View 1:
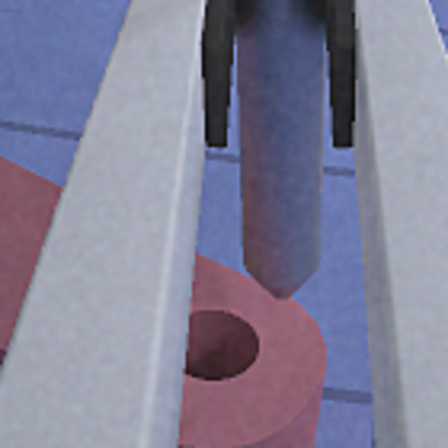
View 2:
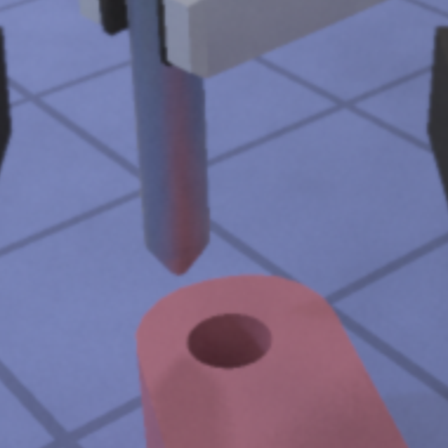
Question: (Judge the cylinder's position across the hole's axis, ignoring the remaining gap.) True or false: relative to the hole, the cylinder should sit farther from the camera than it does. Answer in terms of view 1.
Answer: False

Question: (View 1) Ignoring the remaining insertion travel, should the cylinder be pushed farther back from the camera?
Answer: No.

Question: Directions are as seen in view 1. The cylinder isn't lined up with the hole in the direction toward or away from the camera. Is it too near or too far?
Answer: Too far

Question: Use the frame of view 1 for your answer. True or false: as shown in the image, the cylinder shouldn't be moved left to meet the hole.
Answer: False

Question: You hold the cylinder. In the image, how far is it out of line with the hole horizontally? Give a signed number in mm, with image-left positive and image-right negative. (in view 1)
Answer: -8 mm

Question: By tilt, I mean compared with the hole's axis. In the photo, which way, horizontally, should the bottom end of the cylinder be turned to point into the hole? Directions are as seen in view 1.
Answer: Left

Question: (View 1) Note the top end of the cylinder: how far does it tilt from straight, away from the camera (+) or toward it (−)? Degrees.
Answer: 2°
